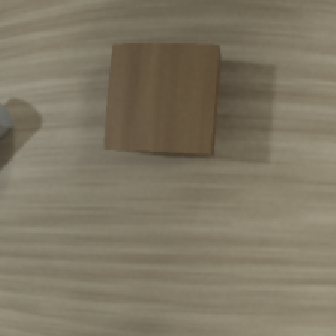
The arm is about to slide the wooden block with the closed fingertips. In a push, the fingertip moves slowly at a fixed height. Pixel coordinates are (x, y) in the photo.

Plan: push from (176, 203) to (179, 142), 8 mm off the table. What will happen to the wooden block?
It slides, and turns counterclockwise by about 5° (seen from above).
